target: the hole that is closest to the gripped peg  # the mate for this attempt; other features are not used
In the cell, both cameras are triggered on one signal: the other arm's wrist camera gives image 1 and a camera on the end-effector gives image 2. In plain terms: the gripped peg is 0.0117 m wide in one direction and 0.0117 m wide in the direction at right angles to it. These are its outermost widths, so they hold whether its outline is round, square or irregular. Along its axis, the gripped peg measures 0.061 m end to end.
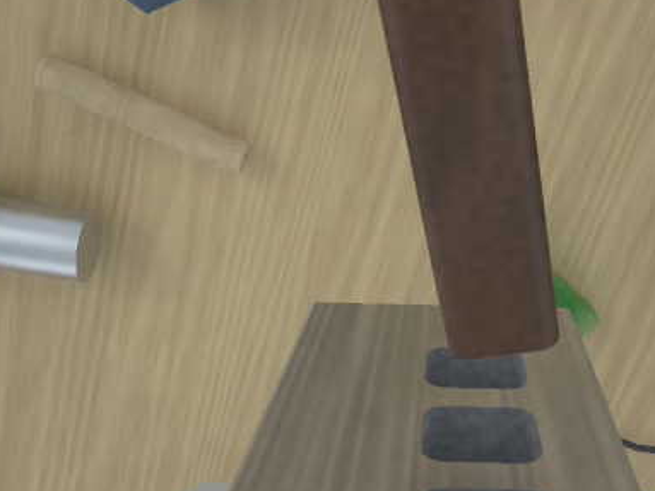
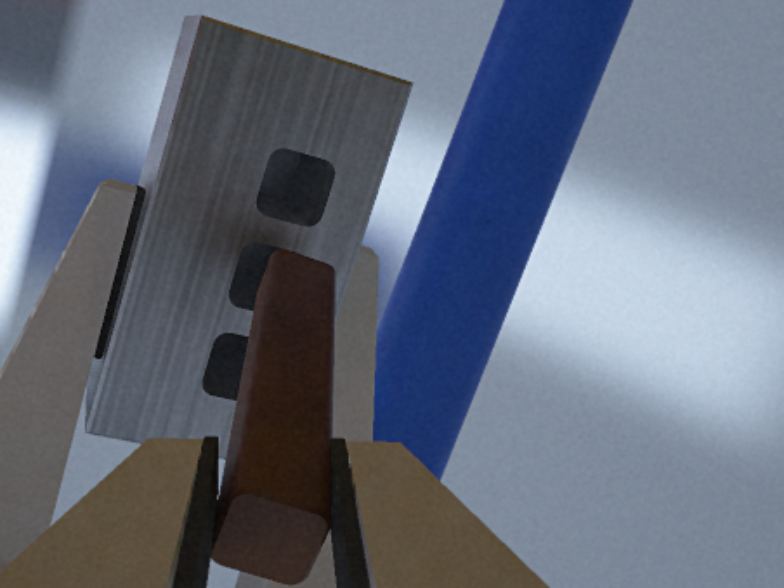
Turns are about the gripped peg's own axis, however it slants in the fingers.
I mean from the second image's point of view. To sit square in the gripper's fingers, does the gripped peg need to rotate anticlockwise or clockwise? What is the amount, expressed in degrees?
17° anticlockwise
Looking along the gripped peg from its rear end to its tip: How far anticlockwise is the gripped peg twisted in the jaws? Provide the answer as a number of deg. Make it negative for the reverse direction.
-17
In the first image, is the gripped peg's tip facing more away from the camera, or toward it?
Away
